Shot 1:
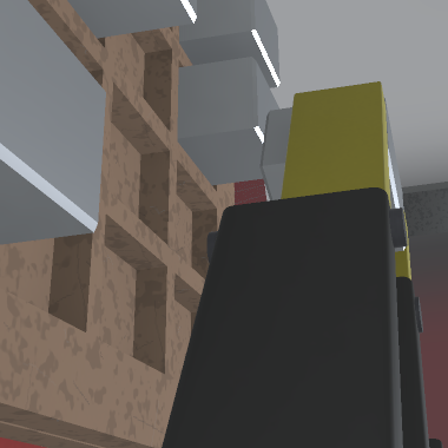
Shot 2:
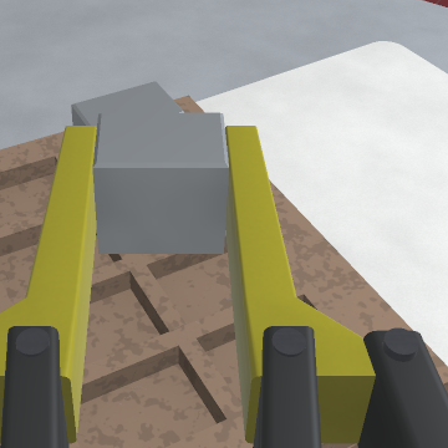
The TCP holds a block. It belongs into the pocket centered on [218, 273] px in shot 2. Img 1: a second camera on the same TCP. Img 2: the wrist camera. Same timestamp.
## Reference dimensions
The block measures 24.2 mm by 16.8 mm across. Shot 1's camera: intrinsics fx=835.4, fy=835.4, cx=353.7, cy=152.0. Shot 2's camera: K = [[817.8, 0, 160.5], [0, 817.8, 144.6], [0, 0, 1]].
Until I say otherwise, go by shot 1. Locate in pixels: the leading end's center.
[277, 188]
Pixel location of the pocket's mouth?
[198, 228]
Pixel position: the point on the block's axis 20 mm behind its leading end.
[382, 174]
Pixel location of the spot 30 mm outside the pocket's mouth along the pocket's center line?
[341, 209]
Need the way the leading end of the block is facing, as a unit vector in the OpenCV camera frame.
[-0.99, 0.14, 0.10]
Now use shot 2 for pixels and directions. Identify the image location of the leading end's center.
[161, 226]
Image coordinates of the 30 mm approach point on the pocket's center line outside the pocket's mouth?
[225, 168]
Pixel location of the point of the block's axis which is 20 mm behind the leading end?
[160, 147]
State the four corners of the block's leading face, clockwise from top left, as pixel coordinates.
[106, 201], [215, 201], [219, 253], [102, 253]
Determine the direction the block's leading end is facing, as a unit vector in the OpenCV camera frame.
[0.00, 0.80, 0.60]
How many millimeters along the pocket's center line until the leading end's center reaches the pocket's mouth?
20.2 mm
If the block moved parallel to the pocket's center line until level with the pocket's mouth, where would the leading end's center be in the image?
[161, 295]
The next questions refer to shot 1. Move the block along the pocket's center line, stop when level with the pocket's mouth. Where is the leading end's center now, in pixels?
[174, 202]
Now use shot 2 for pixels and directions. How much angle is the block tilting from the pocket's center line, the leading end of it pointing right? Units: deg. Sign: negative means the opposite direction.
0
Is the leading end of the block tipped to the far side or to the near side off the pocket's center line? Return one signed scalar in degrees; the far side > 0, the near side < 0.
0
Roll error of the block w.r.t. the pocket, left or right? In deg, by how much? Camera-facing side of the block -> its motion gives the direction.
Left, 27°
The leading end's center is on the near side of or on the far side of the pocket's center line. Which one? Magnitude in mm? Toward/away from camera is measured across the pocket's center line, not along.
Near side, 7.1 mm
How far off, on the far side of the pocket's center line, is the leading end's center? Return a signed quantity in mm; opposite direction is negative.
-7.1
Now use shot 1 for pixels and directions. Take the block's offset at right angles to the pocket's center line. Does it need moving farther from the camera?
Yes.
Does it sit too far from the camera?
No.
